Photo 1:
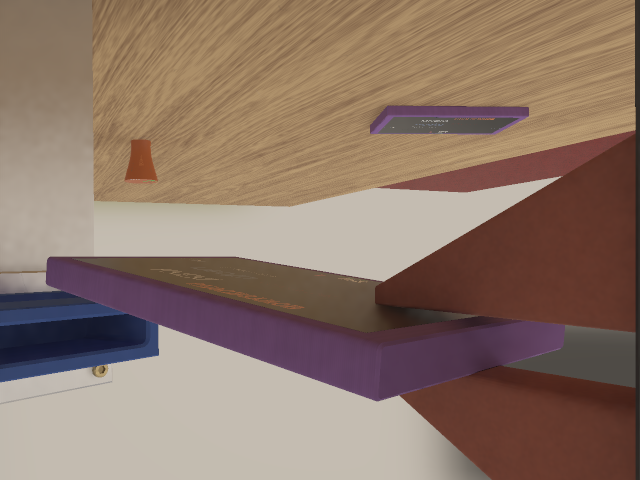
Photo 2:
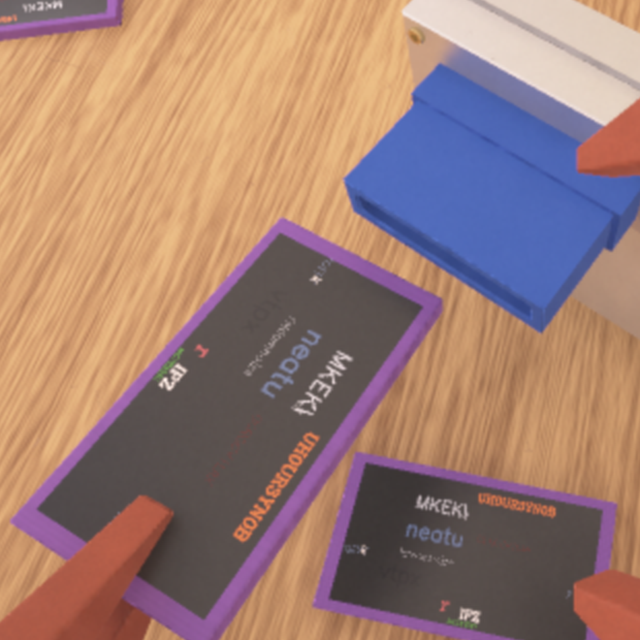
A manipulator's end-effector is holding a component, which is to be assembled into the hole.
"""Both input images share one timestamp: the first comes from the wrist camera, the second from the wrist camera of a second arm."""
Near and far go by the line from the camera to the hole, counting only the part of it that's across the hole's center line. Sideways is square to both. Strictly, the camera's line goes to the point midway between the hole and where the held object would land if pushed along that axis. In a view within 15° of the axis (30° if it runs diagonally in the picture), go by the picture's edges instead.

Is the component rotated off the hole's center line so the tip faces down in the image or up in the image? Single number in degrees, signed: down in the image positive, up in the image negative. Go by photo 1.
-8.2

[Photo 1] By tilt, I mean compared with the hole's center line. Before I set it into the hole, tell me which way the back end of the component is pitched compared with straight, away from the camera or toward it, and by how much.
Toward the camera by 6.0°

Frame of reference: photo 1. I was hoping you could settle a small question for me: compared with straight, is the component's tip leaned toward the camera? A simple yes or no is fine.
No

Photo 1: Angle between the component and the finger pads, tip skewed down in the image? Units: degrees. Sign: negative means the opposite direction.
-4.8

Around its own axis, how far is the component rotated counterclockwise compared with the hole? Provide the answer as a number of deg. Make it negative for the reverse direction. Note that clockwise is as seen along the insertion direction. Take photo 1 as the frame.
0.0

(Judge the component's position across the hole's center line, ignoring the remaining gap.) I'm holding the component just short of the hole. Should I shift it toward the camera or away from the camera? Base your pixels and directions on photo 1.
I should shift it toward the camera.

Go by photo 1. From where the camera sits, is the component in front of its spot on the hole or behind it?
behind

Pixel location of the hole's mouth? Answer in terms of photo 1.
x=49, y=339

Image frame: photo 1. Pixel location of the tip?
x=151, y=269

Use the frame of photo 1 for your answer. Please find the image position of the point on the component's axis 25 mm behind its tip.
x=204, y=281

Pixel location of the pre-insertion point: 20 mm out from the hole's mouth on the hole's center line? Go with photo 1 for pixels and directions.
x=94, y=344

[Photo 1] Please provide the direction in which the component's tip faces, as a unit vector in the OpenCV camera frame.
[-0.72, -0.08, 0.69]

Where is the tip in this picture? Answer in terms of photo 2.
x=361, y=262

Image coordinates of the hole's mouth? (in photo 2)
x=441, y=256

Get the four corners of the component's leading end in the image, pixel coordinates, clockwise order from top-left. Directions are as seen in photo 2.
x=282, y=216, x=442, y=298, x=442, y=309, x=285, y=229

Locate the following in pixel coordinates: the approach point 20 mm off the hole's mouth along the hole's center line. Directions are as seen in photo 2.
x=394, y=313

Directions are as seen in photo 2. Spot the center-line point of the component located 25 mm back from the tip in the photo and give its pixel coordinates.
x=309, y=328

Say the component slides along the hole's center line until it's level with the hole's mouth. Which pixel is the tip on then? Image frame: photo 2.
x=380, y=240

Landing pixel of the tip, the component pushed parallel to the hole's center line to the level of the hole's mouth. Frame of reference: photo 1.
x=132, y=269
